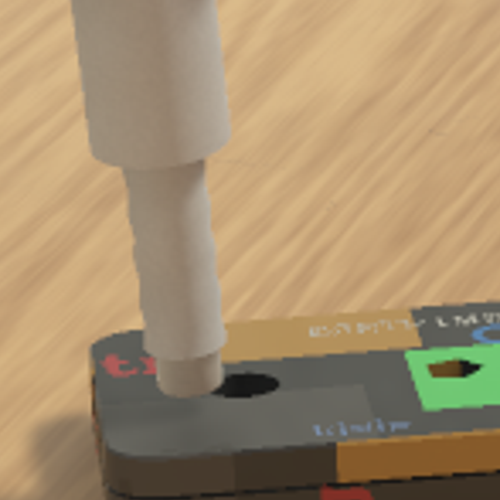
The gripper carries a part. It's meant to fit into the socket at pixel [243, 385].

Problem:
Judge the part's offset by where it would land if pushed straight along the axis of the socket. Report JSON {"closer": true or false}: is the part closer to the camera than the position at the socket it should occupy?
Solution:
{"closer": true}

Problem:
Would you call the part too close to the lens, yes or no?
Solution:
Yes

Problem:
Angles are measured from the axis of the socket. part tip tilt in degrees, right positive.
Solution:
3.2

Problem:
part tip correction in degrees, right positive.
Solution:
-3.2

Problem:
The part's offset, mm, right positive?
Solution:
-6.4 mm

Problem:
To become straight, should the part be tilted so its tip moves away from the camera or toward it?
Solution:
It should be tilted so its tip moves toward the camera.
